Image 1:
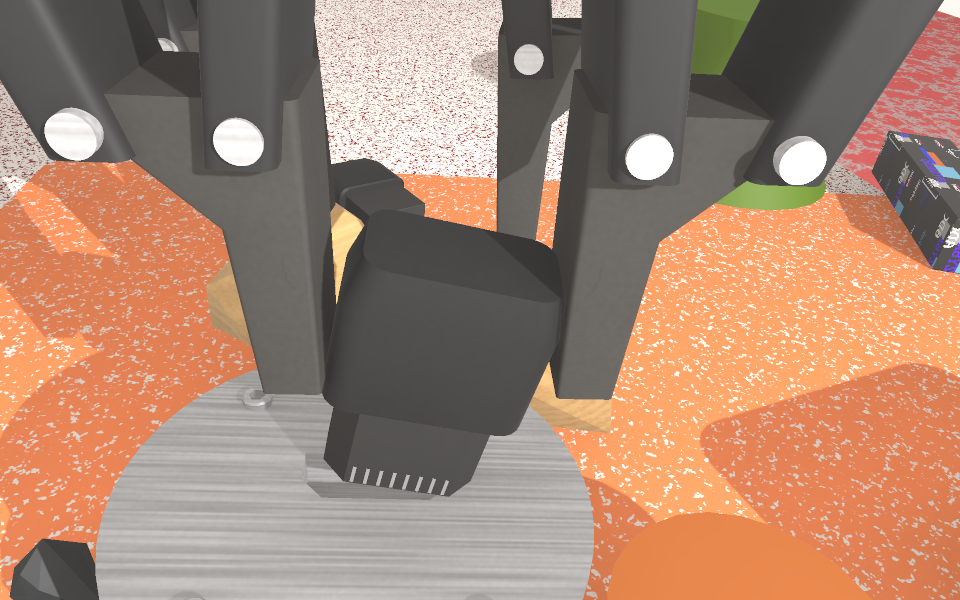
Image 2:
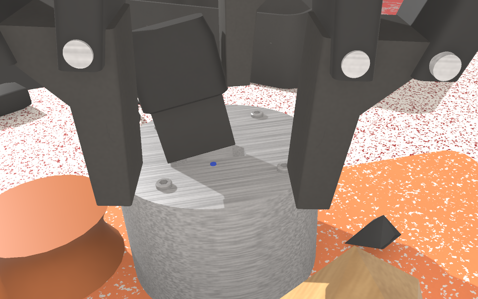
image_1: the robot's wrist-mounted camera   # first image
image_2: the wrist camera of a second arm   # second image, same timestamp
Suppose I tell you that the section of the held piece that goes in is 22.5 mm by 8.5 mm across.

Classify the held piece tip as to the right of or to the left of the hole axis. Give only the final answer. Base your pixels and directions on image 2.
left
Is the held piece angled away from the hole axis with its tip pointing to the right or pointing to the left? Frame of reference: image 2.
right
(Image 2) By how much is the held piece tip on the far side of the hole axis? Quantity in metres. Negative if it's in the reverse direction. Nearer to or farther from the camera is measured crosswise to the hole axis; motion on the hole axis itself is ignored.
-0.0003
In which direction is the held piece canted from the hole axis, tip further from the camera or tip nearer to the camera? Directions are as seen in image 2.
nearer
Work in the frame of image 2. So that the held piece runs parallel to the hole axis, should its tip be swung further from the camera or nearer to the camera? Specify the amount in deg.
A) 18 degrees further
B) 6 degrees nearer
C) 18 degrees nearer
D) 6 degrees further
D
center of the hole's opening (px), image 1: [378, 475]
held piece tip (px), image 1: [398, 466]
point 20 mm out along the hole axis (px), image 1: [380, 374]
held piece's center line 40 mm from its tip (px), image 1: [463, 261]
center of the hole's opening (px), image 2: [210, 153]
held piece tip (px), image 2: [201, 149]
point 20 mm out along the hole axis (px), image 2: [205, 97]
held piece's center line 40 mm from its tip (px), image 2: [164, 28]
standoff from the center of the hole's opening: 0.0021 m
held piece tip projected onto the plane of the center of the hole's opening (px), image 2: [201, 154]
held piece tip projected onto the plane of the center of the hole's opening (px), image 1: [398, 476]
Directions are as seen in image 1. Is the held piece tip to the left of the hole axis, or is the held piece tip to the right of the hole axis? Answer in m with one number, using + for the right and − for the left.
0.0030
